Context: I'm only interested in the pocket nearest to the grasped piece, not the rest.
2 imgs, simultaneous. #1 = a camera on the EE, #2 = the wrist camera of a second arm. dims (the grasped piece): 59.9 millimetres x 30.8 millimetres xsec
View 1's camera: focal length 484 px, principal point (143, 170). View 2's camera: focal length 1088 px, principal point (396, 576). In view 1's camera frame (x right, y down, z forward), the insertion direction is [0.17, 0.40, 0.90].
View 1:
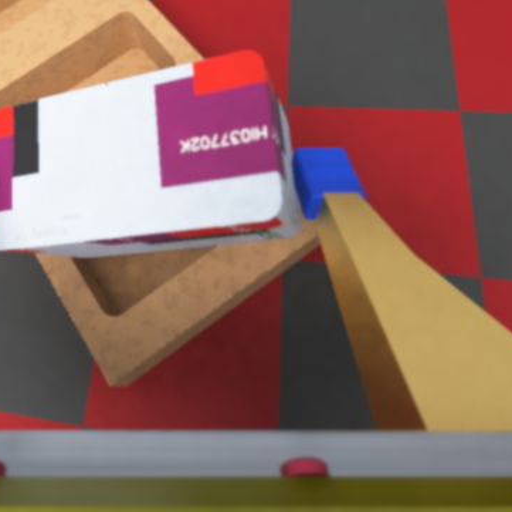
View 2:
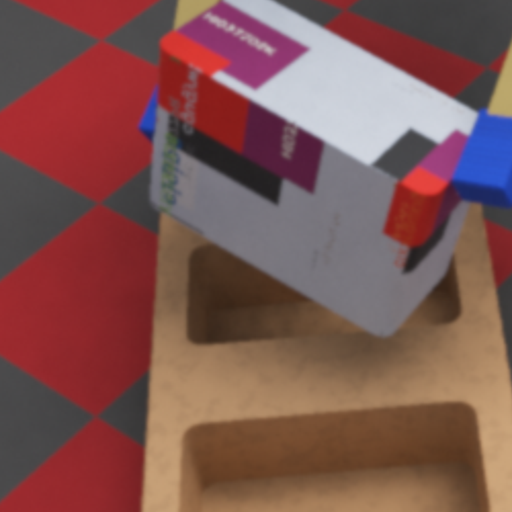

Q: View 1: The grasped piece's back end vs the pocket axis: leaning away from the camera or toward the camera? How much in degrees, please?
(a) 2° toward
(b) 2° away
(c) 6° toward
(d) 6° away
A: c
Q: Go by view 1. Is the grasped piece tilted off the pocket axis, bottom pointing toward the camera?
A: No
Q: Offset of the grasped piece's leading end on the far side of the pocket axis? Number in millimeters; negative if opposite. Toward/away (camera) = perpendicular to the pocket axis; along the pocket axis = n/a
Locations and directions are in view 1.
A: 0
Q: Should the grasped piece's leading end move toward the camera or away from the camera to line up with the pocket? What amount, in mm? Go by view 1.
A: 0 mm
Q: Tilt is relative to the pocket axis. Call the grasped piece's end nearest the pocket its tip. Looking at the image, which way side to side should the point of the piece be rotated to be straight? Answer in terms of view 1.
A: Left
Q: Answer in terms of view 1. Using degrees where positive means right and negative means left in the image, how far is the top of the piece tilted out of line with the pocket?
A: -15°
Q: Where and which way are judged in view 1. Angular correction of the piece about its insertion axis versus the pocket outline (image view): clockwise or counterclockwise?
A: counterclockwise
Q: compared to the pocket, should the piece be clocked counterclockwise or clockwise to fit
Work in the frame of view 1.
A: counterclockwise
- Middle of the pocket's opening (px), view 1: (169, 210)
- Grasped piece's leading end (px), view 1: (174, 188)
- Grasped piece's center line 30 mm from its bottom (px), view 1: (125, 162)
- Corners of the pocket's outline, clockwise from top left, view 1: (52, 228), (222, 111), (294, 191), (109, 323)
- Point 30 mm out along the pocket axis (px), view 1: (153, 167)
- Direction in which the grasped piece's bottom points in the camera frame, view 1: [0.39, 0.20, 0.90]
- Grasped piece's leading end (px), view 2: (301, 235)
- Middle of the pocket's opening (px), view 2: (321, 282)
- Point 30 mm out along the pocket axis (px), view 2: (306, 171)
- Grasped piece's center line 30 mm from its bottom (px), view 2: (327, 112)
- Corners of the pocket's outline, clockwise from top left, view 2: (189, 245), (449, 222), (463, 322), (185, 347)
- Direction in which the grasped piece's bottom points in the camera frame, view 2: [-0.24, 0.54, 0.81]
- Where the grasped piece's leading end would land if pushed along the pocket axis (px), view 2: (308, 282)
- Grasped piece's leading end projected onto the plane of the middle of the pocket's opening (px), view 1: (179, 205)
